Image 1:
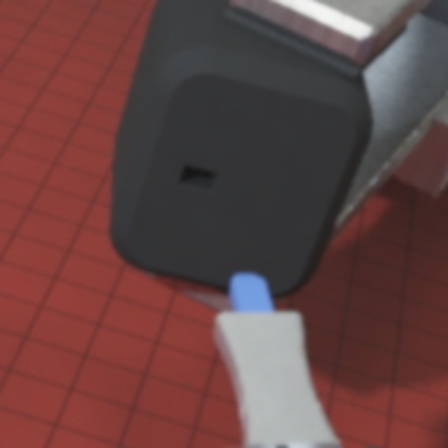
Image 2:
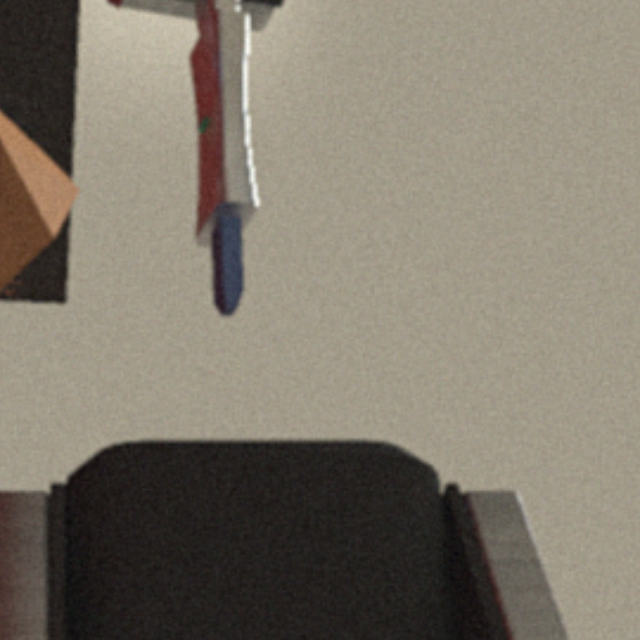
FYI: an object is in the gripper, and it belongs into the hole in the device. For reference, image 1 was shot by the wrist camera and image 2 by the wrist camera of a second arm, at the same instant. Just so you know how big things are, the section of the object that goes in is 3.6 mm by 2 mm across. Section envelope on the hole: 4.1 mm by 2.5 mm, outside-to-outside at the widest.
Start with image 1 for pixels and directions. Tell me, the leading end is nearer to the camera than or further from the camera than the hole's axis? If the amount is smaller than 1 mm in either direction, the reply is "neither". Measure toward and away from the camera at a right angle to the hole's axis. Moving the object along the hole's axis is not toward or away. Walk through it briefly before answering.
Image 1: leading end at [244, 278], hole at [198, 179]
Image 2: leading end at [229, 312], hole at [235, 522]
Let g be the gap along the axis, d the offset away from image 1's camera, and s the offset to the right in image 1
s ≈ 4.6 mm
In image 1 it looks 11.1 mm out along the axis: 0.49 g + 0.87 d - 0.02 s = 11.1
In image 2 it looks 19.9 mm out along the axis: 0.91 g + 0.19 d + 0.37 s = 19.9
Solving: g = 19.6 mm, d = 1.8 mm
So: Further
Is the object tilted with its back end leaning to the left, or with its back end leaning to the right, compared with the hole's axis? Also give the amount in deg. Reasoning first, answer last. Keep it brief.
Leading end at [244, 278]
20 mm back along its center line: [275, 391]
If it were straight, that would be at [252, 387]
The difference has a component of 22.0 px to the right
At about 9.93 px/mm, that's 22.0 / 9.93 = 2.2 mm
Its back end leans asin(2.2 / 20) = 6° that way, so its leading end points to the left
So: Right, 6°
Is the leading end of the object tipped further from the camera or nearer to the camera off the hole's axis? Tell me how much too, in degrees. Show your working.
If it were straight, the object would be seen about 33° from end-on
It's seen about 36° from end-on
Its back end leans 36 - 33 = 3° further from the camera, so its leading end points nearer to the camera
So: Nearer, 3°
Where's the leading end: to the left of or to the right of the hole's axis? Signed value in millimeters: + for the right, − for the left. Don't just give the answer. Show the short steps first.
Leading end at [244, 278], hole at [198, 179]
Gap along the axis ≈ 19.6 mm
Pushed straight in, it lands at [238, 189]
Its miss has a component of 38.5 px to the right
Scale that way ≈ 8.31 px/mm
Offset = 38.5 / 8.31 = 4.6 mm
So: 4.6
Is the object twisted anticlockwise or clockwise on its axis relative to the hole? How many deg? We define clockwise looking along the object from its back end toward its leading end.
Anticlockwise, 11°
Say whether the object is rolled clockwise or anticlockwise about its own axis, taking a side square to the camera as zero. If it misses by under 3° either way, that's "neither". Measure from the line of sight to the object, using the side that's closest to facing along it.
Clockwise
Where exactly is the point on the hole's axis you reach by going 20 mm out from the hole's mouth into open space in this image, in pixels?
[202, 269]
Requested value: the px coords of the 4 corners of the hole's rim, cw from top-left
[185, 166], [218, 174], [212, 191], [179, 183]
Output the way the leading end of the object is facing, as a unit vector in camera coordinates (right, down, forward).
[-0.10, -0.64, 0.76]
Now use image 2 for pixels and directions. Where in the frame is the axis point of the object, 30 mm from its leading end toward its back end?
[218, 41]
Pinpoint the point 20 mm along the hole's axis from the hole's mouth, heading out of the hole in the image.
[225, 336]
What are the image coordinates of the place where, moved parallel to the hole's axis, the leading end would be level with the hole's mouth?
[239, 498]
